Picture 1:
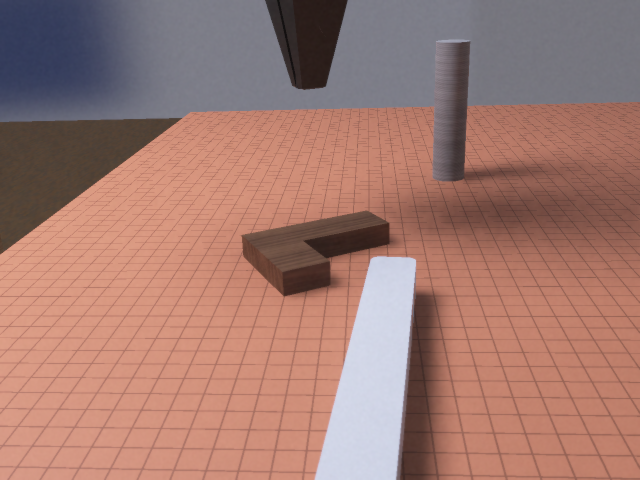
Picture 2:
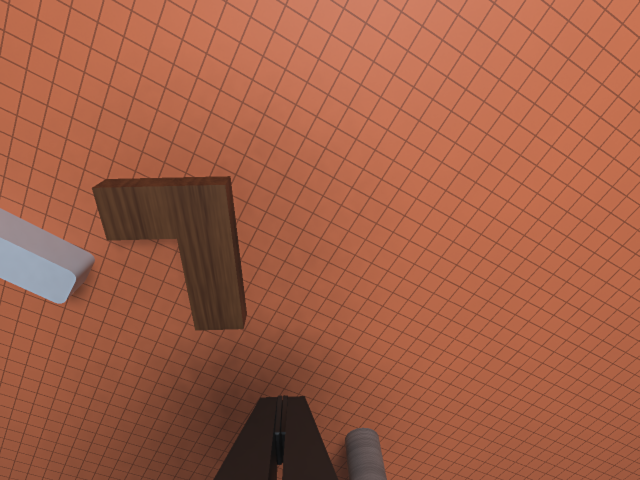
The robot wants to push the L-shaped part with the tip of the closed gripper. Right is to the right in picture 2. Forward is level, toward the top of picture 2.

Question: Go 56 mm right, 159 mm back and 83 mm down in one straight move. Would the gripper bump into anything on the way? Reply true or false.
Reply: true
